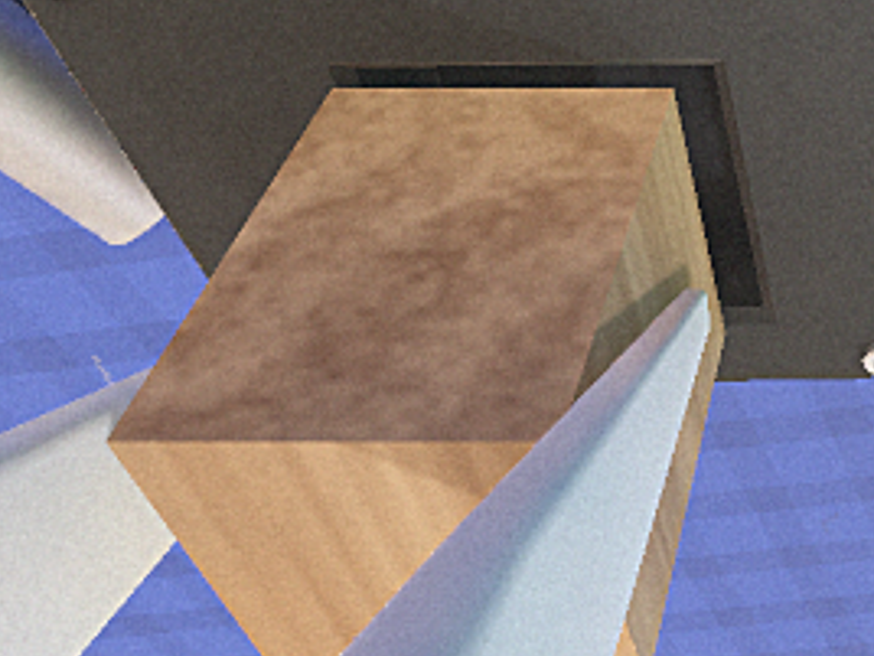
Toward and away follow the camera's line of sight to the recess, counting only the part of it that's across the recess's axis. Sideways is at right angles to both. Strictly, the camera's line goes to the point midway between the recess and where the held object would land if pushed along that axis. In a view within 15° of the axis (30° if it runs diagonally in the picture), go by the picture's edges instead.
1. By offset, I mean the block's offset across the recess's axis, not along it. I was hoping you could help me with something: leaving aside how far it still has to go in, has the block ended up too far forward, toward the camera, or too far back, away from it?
back
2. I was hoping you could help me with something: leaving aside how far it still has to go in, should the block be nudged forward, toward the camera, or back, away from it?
forward
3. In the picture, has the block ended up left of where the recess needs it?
Yes
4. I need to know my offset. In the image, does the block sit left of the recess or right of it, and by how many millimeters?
Left of it, 3 mm
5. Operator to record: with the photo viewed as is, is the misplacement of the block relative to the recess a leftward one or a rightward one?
Leftward
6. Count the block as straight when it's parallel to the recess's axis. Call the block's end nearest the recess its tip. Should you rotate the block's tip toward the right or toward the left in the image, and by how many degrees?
Toward the left, 3°
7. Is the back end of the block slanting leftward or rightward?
It slants leftward.
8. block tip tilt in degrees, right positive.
3
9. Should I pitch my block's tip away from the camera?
No.
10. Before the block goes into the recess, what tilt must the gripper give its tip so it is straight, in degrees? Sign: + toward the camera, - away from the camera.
+3°
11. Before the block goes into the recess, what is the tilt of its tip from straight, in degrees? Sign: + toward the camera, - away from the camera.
-3°
